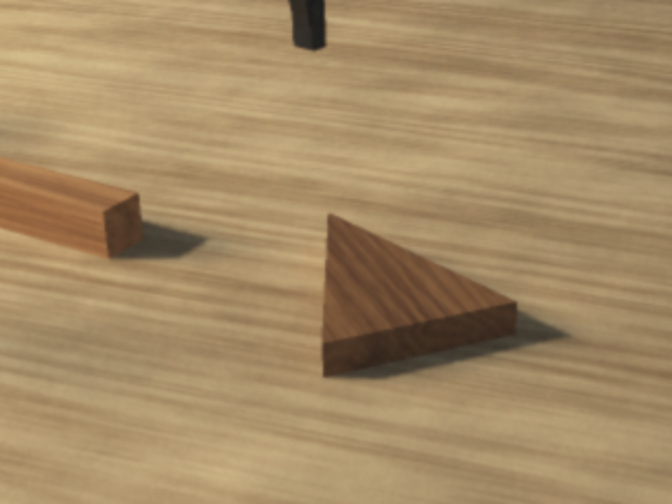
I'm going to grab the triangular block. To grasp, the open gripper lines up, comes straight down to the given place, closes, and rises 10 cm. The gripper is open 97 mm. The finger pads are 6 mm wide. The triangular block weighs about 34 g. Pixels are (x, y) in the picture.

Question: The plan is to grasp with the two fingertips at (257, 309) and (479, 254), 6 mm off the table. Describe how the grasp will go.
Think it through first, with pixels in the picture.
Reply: Way in: clear.
The fingers overlap it by 8 mm from their tips.
Width at the pads: 41 mm
Once gripped, the pads press on it about 20° from head-on.
Weight: about 34 g
Center of mass: (387, 297), 16 mm horizontally from the middle of where it's gripped
The pads can hold that.
Answer: It's held firmly, and lifts cleanly.
